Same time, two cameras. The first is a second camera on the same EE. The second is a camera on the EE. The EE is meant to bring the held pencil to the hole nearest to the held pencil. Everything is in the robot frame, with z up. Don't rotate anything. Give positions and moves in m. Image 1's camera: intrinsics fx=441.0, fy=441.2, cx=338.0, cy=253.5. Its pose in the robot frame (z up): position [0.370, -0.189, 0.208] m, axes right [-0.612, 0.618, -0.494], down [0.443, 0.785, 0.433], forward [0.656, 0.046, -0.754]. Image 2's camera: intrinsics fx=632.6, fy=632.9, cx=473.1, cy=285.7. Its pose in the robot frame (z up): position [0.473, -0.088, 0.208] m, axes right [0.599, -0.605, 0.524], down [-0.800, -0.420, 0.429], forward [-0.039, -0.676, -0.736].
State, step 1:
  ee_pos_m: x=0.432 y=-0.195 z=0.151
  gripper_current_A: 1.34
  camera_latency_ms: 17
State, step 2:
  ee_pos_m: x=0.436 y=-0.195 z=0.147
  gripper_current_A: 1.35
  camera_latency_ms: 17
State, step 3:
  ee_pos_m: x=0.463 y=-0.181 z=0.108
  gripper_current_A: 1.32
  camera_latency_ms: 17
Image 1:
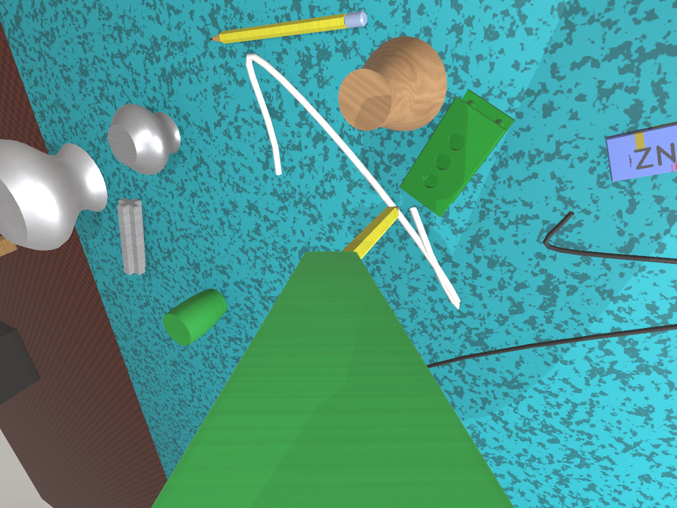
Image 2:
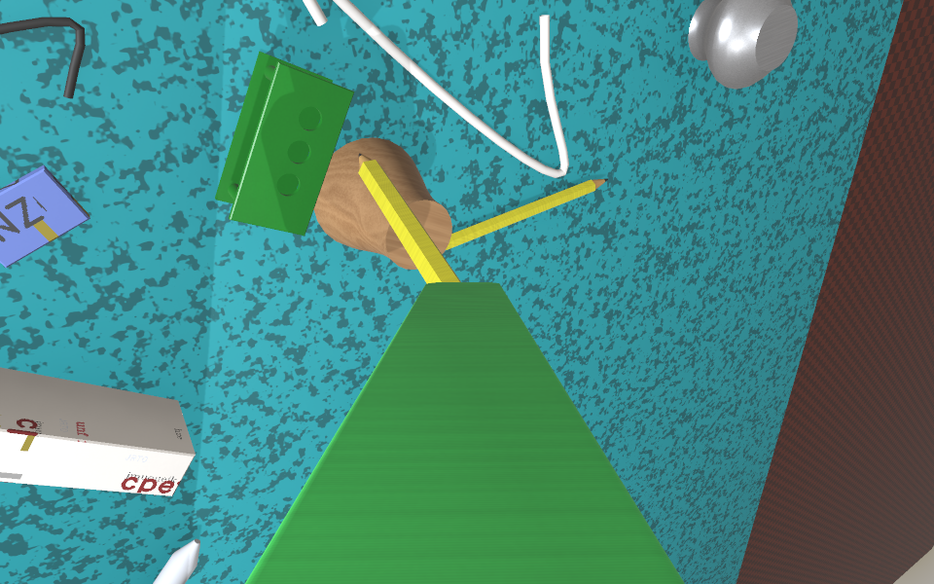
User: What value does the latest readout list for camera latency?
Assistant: 17 ms

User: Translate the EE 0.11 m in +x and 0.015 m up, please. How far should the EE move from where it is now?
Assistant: x=0.110 y=0.000 z=0.015

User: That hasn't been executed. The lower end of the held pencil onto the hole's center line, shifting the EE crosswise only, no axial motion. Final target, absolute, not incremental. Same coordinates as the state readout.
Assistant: x=0.463 y=-0.180 z=0.108

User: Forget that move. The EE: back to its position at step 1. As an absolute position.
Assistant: x=0.432 y=-0.195 z=0.151
